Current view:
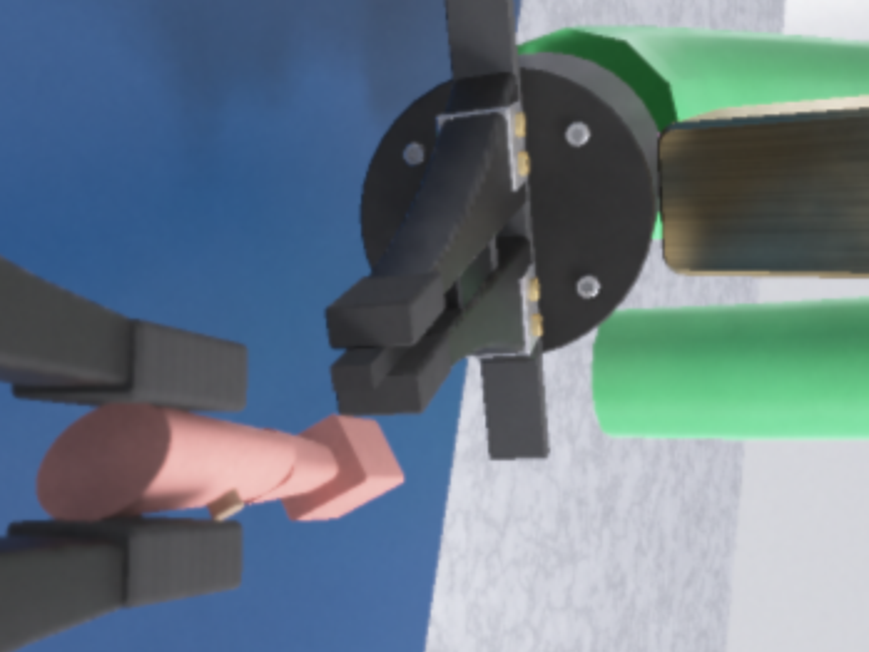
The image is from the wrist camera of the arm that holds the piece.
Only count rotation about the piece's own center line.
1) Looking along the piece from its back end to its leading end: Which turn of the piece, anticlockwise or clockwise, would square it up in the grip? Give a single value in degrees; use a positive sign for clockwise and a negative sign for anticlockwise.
29.3
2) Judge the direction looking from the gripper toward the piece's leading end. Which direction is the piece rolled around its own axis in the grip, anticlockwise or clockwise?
anticlockwise
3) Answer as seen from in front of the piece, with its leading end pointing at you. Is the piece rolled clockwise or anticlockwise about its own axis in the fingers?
clockwise
